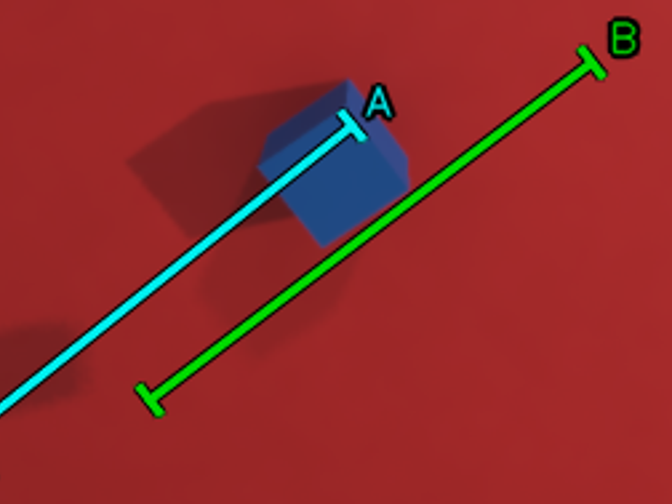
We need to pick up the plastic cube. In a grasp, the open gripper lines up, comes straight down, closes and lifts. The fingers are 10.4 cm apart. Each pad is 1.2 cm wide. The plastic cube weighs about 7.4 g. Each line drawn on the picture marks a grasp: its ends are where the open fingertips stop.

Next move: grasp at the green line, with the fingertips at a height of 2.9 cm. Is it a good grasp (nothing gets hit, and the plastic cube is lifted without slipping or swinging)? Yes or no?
No
